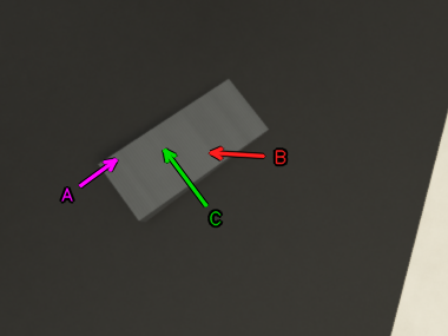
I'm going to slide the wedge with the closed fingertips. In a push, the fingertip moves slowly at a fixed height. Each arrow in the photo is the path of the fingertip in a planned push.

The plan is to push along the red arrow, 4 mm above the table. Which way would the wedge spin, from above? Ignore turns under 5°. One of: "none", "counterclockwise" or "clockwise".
counterclockwise
